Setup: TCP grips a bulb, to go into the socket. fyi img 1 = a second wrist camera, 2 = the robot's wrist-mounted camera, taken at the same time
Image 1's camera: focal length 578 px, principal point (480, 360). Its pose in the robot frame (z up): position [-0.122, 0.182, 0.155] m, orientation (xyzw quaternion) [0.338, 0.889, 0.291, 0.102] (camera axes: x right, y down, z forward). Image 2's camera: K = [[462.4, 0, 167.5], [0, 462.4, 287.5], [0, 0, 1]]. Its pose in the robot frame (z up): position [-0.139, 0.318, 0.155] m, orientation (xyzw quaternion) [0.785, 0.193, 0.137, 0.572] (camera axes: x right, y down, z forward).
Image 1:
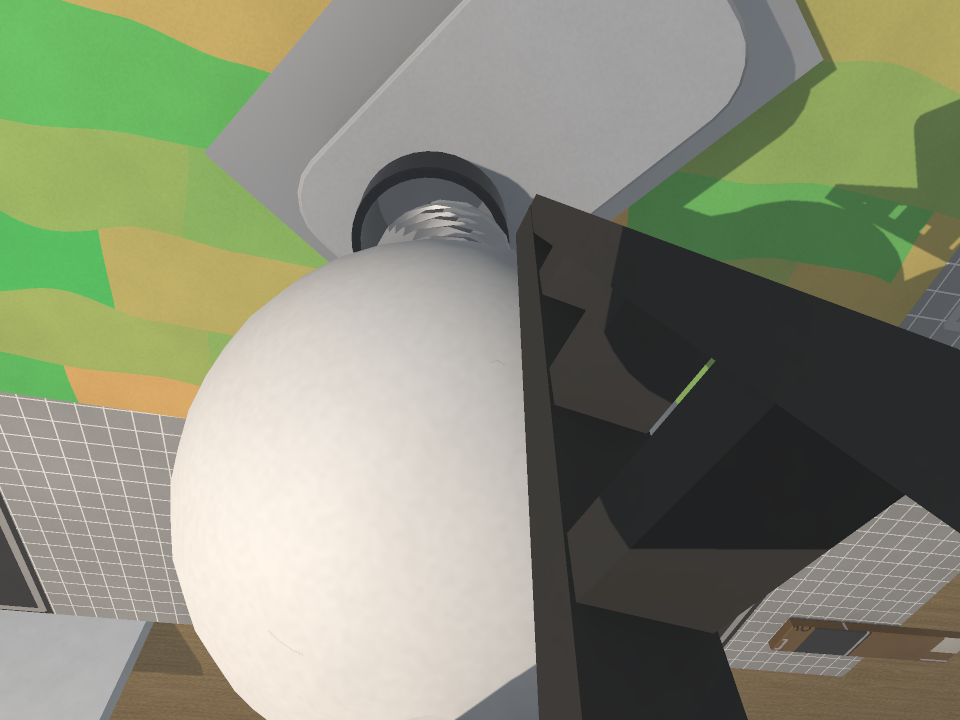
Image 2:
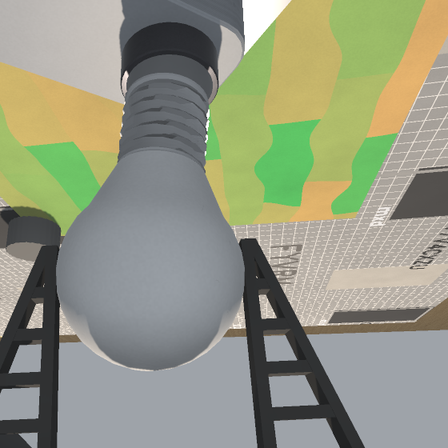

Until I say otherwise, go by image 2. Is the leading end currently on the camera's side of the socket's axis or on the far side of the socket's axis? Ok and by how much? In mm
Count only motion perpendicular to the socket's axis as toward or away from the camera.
camera's side, 3.0 mm
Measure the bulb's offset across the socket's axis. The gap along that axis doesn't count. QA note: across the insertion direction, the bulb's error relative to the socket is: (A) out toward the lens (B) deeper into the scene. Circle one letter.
A
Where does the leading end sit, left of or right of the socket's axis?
left
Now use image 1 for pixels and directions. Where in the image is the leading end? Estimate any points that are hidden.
(445, 267)
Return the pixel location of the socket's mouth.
(430, 246)
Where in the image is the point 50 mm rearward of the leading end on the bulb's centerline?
(441, 444)
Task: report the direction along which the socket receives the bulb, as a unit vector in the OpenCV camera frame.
[-0.02, -0.59, 0.81]
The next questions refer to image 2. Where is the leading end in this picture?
(167, 101)
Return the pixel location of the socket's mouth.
(169, 88)
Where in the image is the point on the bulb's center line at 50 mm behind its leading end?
(153, 255)
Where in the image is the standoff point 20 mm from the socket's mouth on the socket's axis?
(169, 143)
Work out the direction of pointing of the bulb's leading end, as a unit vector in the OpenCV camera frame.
[0.08, -0.95, 0.31]
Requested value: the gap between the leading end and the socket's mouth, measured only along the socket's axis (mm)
7.6 mm
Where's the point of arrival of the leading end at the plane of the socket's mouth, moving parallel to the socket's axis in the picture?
(167, 81)
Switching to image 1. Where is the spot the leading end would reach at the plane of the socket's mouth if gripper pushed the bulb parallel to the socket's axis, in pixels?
(446, 249)
